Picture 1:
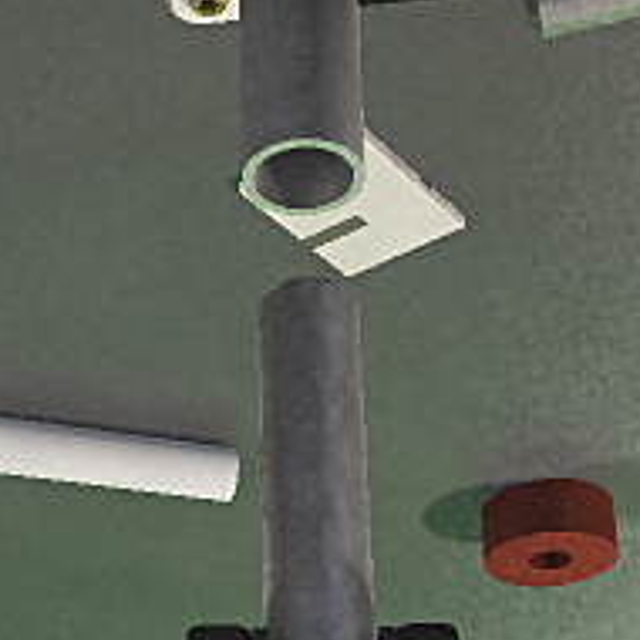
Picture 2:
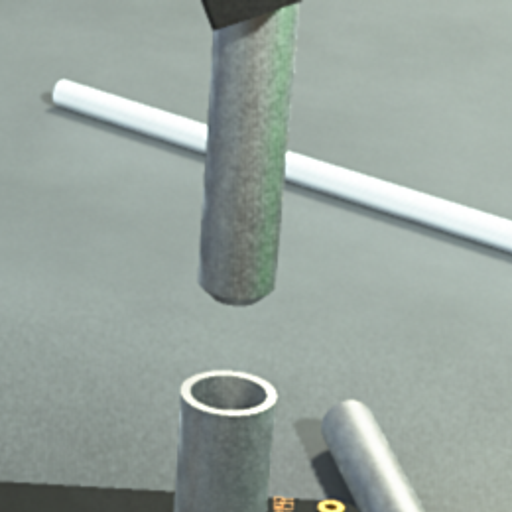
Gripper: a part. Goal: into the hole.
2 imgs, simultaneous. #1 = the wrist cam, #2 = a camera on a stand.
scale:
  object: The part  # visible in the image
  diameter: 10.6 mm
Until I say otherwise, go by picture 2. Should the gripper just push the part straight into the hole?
Yes. It's lined up and straight, so guide it straight in.
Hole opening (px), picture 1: [303, 178]
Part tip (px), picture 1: [307, 294]
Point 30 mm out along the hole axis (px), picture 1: [311, 424]
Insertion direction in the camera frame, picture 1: [-0.01, -0.93, 0.37]
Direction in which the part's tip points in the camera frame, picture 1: [-0.01, -0.93, 0.37]
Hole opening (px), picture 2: [228, 392]
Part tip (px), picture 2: [235, 295]
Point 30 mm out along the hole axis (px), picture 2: [243, 187]
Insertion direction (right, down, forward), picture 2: [-0.07, 0.81, 0.58]
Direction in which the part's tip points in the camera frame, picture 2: [-0.07, 0.81, 0.58]
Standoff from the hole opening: 14.6 mm
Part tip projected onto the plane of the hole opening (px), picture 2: [228, 392]
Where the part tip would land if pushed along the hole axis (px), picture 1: [303, 178]
